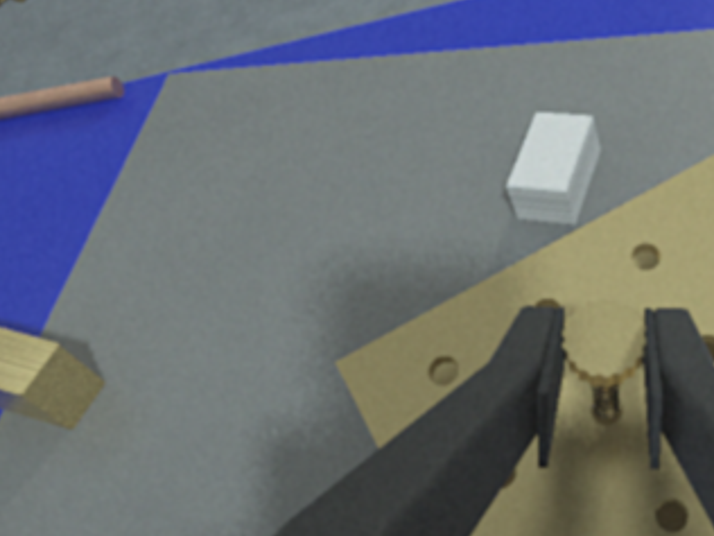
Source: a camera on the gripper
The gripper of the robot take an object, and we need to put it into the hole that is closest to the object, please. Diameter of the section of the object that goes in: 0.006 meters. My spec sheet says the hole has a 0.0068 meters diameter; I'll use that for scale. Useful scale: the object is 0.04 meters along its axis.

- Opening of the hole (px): (606, 409)
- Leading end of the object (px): (606, 405)
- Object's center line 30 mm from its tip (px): (604, 356)
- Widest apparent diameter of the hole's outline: 32 px
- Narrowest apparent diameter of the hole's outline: 31 px
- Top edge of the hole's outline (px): (606, 393)
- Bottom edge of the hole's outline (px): (606, 425)
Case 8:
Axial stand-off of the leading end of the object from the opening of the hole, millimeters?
Hard to tell when looking along the axis: roughly 0 to 6 mm. A look from the side would help.
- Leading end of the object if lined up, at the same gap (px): (606, 406)
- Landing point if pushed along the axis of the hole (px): (606, 408)
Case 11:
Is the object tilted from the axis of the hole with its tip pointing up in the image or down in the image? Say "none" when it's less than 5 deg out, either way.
none
